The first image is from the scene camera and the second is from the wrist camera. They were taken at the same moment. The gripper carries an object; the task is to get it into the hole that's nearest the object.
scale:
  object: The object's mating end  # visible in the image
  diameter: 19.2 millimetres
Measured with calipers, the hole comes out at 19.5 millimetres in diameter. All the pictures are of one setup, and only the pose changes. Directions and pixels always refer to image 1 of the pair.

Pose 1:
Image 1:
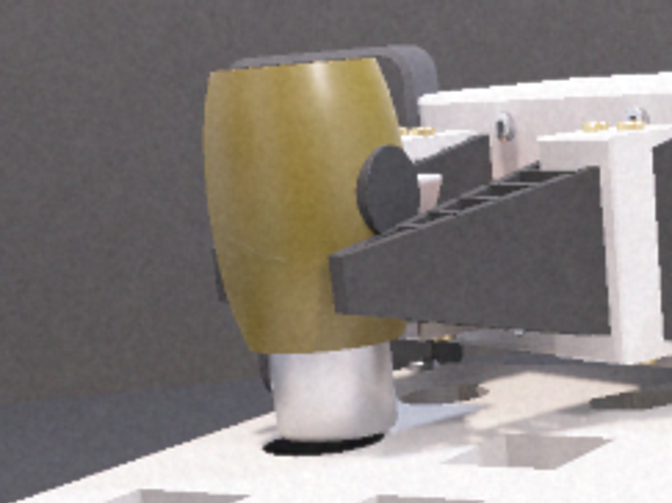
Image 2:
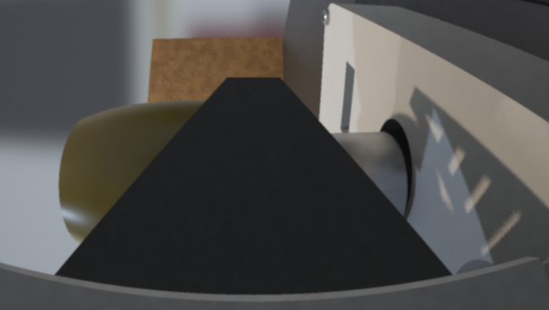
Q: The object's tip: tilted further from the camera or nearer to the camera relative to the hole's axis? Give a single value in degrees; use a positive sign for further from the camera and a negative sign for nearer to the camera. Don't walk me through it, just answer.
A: 0.0

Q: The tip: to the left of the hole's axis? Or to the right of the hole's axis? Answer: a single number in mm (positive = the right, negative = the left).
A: +2.6
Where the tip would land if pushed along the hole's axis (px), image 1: (339, 438)

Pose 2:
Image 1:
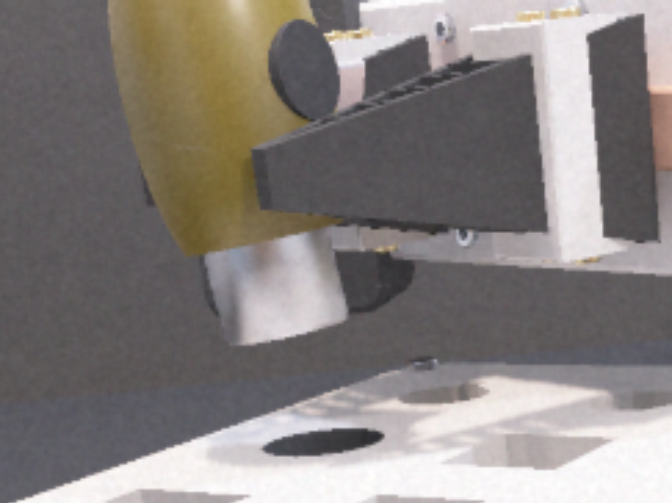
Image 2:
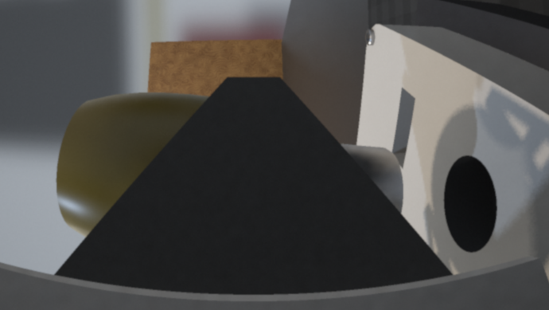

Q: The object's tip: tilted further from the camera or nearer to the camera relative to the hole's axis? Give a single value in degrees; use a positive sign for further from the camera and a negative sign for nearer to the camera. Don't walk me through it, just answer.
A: -3.0

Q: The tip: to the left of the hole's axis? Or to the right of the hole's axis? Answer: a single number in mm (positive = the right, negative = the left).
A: -3.2
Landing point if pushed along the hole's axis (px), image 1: (303, 446)

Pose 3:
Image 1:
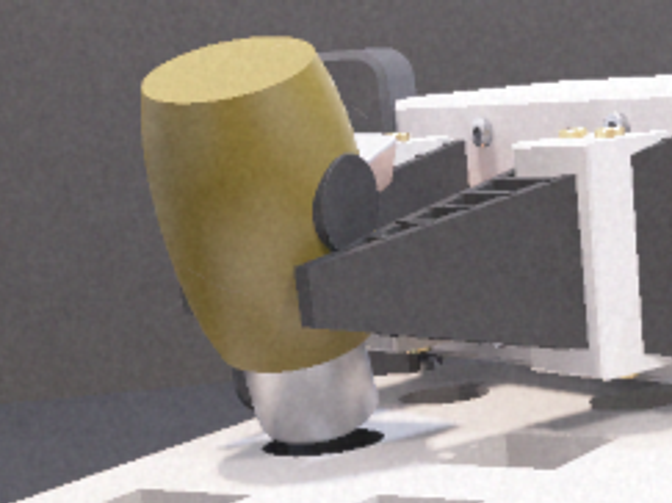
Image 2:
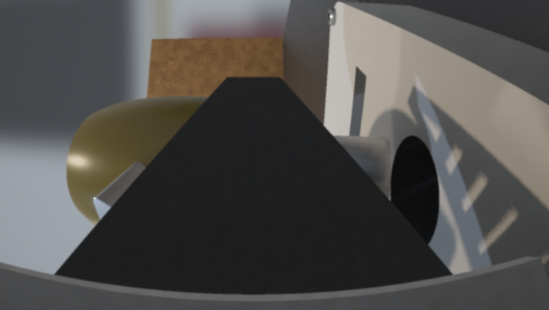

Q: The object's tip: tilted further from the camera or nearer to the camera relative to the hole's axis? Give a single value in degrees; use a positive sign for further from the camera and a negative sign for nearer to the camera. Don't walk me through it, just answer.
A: +17.4

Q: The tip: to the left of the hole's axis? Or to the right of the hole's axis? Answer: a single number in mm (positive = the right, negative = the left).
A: 0.0
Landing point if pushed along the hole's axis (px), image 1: (323, 442)

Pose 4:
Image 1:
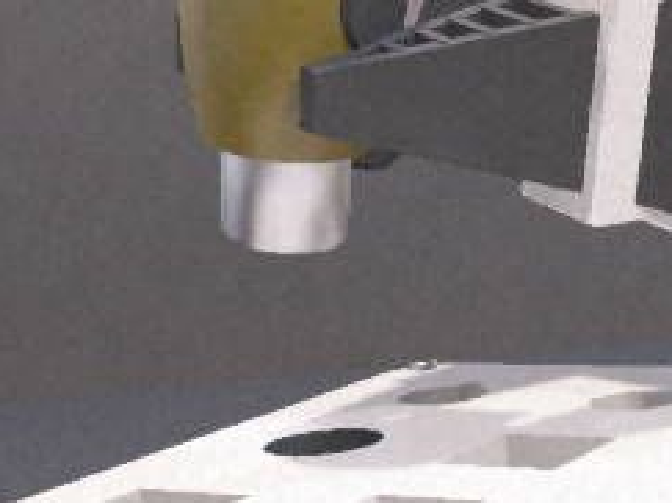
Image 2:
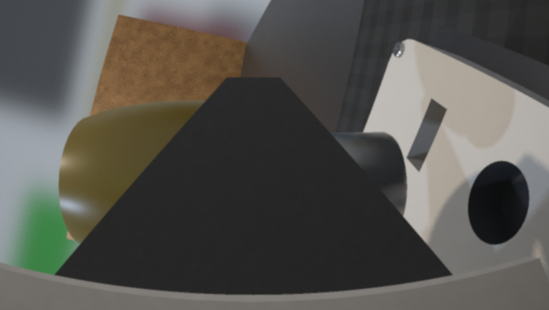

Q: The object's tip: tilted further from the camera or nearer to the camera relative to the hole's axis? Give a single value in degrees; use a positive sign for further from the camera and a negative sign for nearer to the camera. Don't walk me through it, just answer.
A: +13.0

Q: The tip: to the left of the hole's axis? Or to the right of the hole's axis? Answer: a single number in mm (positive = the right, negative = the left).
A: -1.8
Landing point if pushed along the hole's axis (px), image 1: (312, 442)

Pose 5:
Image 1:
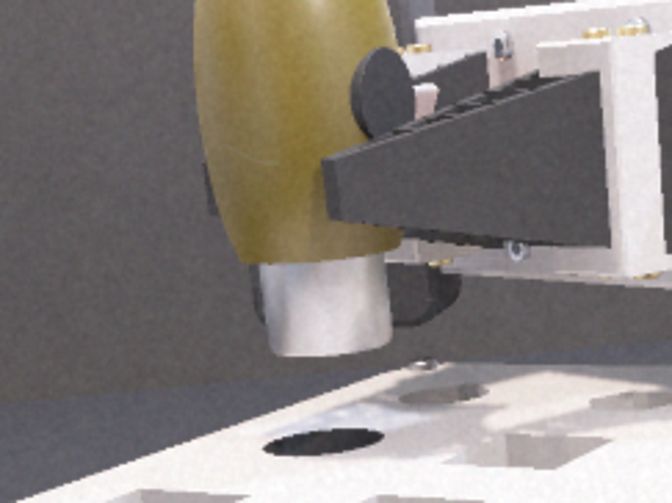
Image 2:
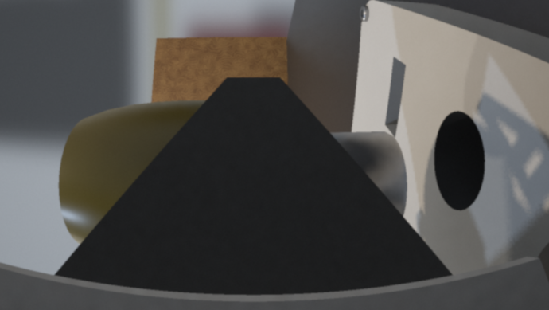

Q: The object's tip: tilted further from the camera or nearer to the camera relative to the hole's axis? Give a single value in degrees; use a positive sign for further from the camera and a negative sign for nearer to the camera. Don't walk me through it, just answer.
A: +0.3

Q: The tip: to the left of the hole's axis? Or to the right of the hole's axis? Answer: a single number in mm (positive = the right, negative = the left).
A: +3.2
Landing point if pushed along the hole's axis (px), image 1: (343, 440)

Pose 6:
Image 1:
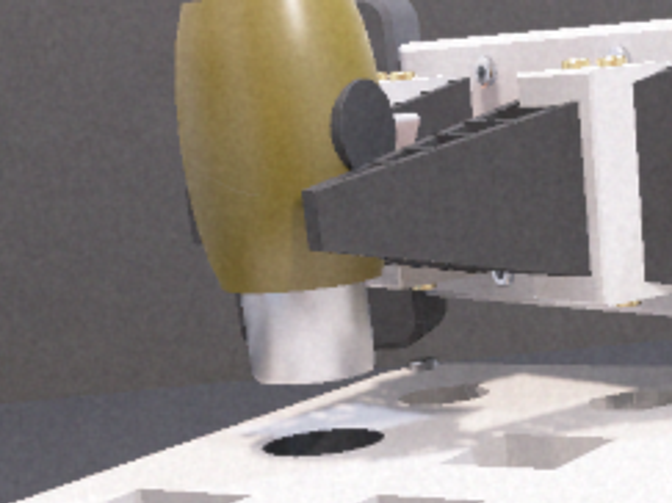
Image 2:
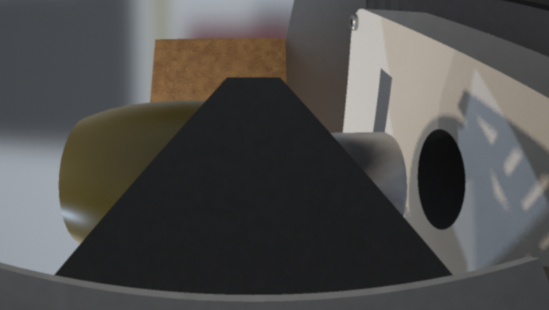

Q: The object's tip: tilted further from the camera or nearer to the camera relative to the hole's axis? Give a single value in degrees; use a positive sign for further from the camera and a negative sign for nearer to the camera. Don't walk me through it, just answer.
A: 0.0

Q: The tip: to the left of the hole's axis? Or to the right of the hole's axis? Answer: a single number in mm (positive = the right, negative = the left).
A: 0.0
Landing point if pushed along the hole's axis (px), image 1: (323, 442)
